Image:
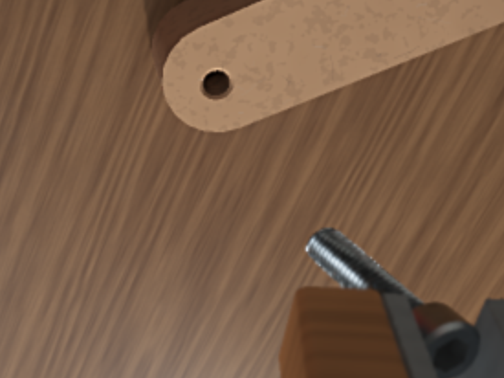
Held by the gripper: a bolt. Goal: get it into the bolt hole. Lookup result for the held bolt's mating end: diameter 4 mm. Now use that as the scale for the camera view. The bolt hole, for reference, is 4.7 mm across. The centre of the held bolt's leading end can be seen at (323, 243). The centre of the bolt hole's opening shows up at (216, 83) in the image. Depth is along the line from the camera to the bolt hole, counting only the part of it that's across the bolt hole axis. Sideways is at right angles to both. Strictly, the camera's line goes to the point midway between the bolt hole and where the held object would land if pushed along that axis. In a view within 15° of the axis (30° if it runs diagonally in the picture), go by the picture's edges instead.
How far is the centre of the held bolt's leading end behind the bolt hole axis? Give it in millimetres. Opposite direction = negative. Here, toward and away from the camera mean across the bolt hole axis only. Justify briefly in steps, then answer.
Tip at (323, 243), bolt hole at (216, 83)
Gap along the axis ≈ 67.2 mm
Pushed straight in, it lands at (219, 61)
Its miss has a component of 18.3 px toward the viewer
Scale that way ≈ 5.48 px/mm
Offset = 18.3 / 5.48 = 3.3 mm
Final answer: -3.3
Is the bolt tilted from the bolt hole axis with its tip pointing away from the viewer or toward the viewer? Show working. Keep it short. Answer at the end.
Tip at (323, 243)
10 mm back along its center line: (382, 295)
If it were straight, that would be at (351, 292)
The difference has a component of 17.3 px away from the viewer
At about 9.3 px/mm, that's 17.3 / 9.3 = 1.9 mm
Its tail end leans asin(1.9 / 10) = 11° that way, so its tip points toward the viewer
Final answer: Toward
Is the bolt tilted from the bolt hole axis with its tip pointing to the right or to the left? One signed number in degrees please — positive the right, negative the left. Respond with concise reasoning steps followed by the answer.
Tip at (323, 243)
10 mm back along its center line: (382, 295)
If it were straight, that would be at (351, 292)
The difference has a component of 26.2 px to the right
At about 11.3 px/mm, that's 26.2 / 11.3 = 2.3 mm
Its tail end leans asin(2.3 / 10) = 13° that way, so its tip points to the left
Final answer: -13
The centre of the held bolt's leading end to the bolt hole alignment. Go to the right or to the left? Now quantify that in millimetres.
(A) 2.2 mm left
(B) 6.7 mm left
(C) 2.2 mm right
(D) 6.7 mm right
A
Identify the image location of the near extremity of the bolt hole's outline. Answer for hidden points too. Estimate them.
(210, 72)
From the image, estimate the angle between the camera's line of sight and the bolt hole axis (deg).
20 deg
